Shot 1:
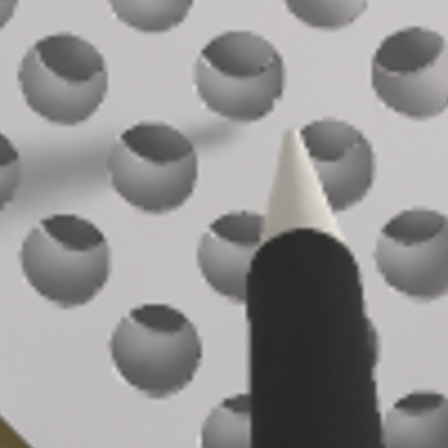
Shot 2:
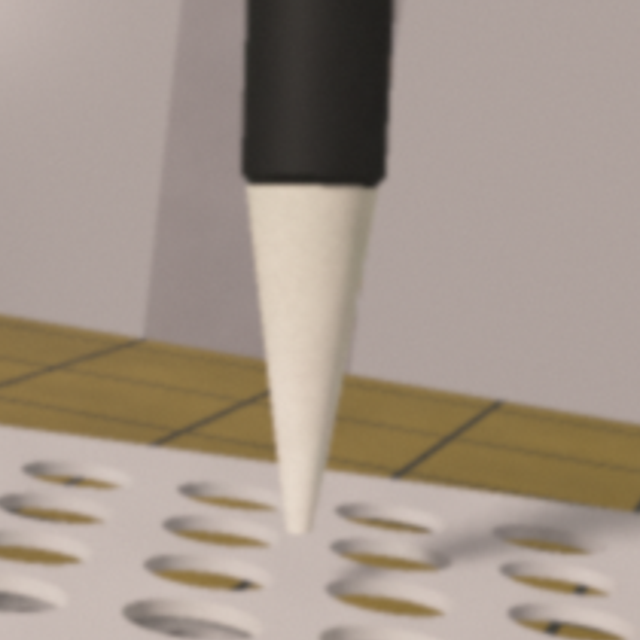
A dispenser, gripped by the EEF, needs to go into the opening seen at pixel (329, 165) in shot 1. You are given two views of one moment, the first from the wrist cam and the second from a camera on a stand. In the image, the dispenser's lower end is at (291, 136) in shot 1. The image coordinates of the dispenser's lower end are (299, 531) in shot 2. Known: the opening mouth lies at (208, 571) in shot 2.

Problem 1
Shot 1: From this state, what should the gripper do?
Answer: Swing the dispenser's rear end 8 degrees toward the camera, pivoting on its tip. Shift the dispenser 4.7 mm right and 6.4 mm away from the camera. Then slide it straight in.
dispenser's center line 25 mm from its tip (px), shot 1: (300, 246)
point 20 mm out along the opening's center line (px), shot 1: (339, 230)
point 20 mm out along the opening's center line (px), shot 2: (235, 360)
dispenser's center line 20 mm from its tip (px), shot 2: (308, 312)
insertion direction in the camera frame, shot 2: [-0.12, 0.94, 0.32]
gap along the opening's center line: 5.1 mm
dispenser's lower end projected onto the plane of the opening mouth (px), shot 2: (292, 584)
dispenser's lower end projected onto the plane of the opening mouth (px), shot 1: (290, 122)
